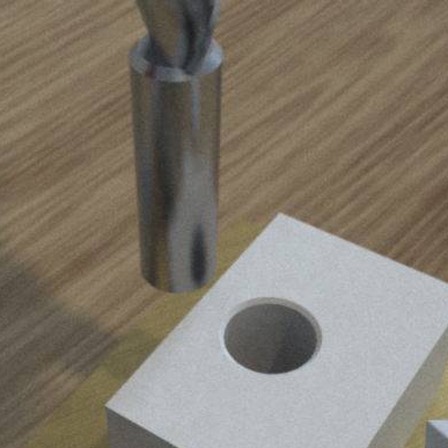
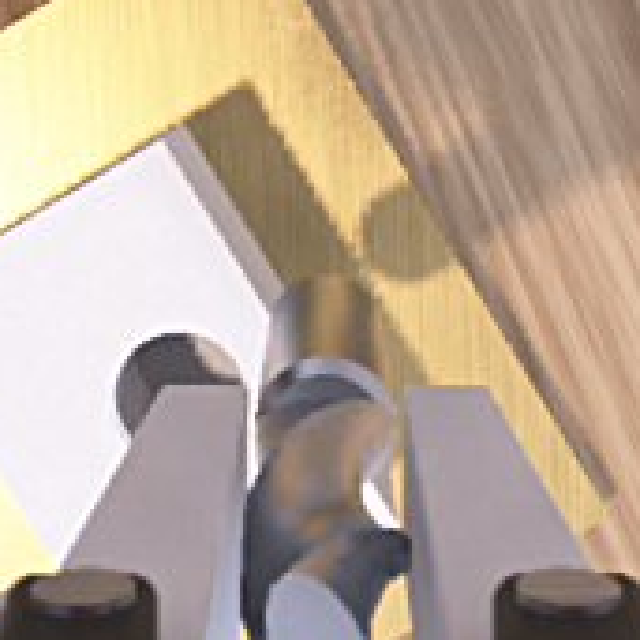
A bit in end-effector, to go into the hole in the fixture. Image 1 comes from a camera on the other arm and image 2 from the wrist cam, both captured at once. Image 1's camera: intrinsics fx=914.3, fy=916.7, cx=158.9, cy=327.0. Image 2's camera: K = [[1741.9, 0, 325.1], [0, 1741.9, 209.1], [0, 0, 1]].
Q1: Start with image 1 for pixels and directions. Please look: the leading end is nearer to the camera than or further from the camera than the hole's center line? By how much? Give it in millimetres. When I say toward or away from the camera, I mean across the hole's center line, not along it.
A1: Further, 10.4 mm
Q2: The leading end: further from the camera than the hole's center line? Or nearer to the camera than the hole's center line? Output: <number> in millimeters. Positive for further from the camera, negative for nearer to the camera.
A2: 10.4
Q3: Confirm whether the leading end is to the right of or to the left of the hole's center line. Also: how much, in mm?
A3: Left, 14.6 mm
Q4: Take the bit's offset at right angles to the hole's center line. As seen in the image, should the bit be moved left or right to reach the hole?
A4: Right
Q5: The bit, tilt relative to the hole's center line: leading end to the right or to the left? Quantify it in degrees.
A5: Left, 1°
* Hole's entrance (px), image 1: (270, 334)
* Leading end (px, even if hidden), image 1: (178, 271)
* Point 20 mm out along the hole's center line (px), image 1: (278, 239)
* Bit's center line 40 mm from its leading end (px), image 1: (175, 47)
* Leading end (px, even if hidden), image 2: (325, 327)
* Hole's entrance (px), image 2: (179, 396)
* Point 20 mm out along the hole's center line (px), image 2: (162, 445)
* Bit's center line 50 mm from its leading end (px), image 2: (325, 465)
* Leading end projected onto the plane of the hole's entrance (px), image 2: (325, 322)
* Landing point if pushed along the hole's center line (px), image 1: (178, 284)
